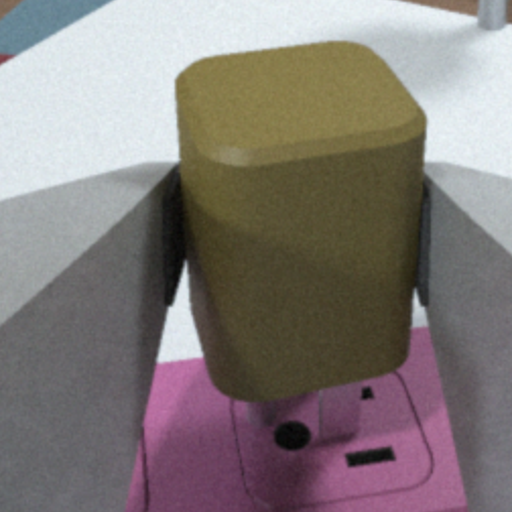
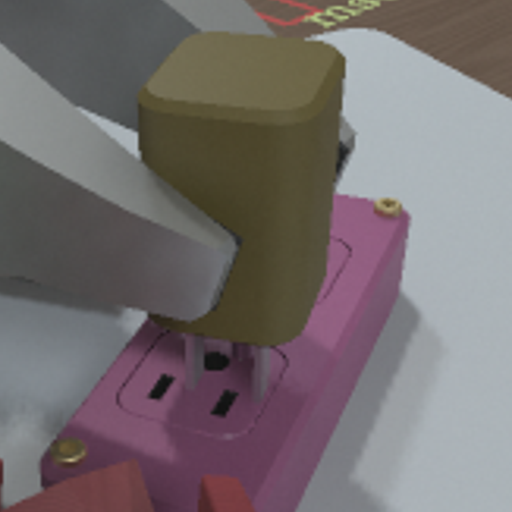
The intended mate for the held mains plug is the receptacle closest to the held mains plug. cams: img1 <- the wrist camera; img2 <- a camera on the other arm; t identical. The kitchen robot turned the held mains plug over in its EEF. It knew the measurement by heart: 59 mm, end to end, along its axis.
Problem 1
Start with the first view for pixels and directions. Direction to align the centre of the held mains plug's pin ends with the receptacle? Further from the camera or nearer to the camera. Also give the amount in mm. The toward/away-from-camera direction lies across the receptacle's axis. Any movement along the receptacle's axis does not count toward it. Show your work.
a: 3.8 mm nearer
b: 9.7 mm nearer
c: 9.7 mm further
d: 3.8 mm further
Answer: The first view: tip at x=296, y=410, receptacle at x=328, y=430
The second view: tip at x=234, y=371, receptacle at x=203, y=379
Let g be the gap along the axis, d the offset away from the first view's camera, and s the offset to the right in the first view
s ≈ -5.1 mm
In the first view it looks 2.8 mm out along the axis: 0.67 g + 0.74 d + 0.02 s = 2.8
In the second view it looks 1.4 mm out along the axis: 0.78 g - 0.35 d - 0.52 s = 1.4
Solving: g = 0.1 mm, d = 3.8 mm
Answer: a

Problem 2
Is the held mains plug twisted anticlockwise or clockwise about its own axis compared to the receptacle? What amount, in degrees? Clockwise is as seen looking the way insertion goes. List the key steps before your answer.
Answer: Across its tip, its midline runs from x=247, y=420 to x=344, y=399
Matched to the receptacle, that would run from x=246, y=417 to x=346, y=402
So it's rolled about 5° anticlockwise
Answer: 5° anticlockwise
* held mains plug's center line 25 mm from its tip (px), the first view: x=296, y=290
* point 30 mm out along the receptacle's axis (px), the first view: x=331, y=282
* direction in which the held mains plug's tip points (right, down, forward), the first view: [0.00, 0.87, 0.50]
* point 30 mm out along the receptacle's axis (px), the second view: x=203, y=241
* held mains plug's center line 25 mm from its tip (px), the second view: x=238, y=259
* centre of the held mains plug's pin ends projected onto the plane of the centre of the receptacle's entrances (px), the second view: x=234, y=372
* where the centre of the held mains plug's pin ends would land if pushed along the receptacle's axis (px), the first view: x=296, y=410

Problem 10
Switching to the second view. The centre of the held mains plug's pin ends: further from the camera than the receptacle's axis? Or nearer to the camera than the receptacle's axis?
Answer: further

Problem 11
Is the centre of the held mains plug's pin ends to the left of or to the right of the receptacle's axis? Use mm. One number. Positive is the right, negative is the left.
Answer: +6.0

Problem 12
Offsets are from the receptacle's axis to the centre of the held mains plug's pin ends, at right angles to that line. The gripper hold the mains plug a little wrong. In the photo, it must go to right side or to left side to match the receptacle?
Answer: Left side

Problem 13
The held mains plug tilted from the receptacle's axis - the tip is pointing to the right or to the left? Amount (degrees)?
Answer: 0°
